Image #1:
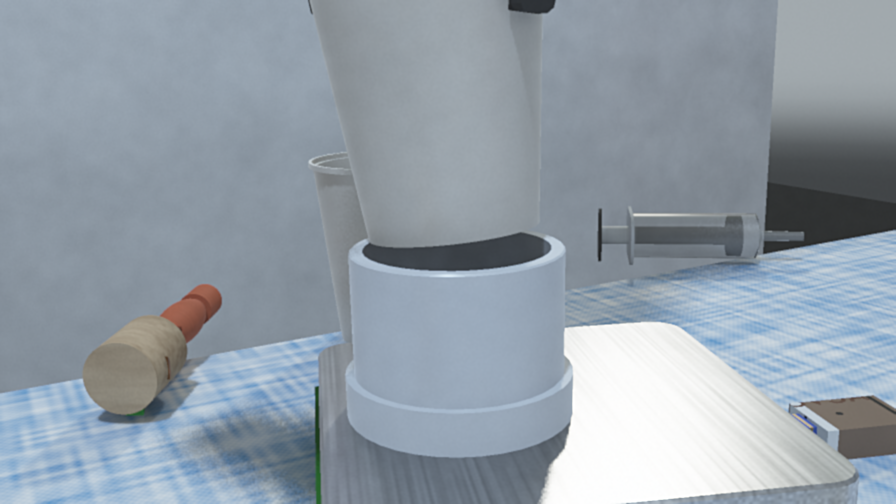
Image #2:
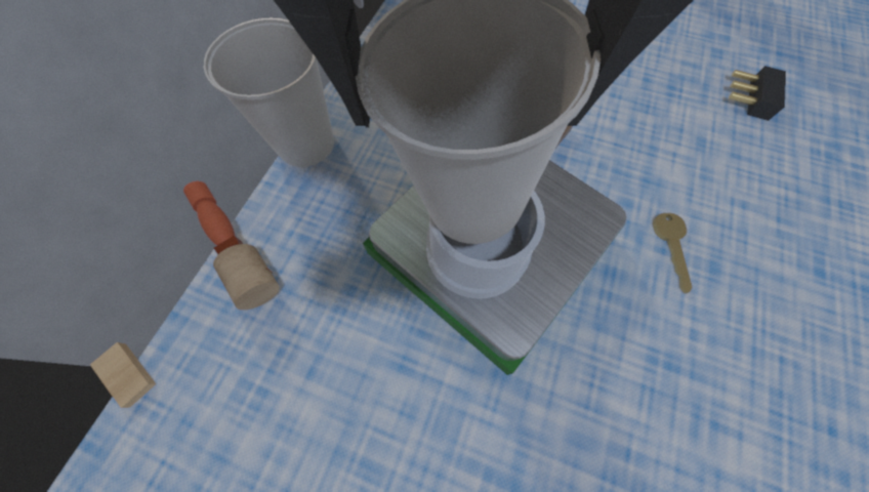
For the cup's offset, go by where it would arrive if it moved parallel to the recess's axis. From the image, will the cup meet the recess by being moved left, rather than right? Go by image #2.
No

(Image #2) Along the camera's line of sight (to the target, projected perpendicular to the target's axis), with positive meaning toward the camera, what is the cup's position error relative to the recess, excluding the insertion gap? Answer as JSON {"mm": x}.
{"mm": -3.7}

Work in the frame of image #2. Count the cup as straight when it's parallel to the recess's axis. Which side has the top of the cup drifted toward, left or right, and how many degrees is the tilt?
Left, 6°

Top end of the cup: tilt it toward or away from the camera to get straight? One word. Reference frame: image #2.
away

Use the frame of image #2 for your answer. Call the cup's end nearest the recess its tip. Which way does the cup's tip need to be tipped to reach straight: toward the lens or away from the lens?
Toward the lens, by 2°.
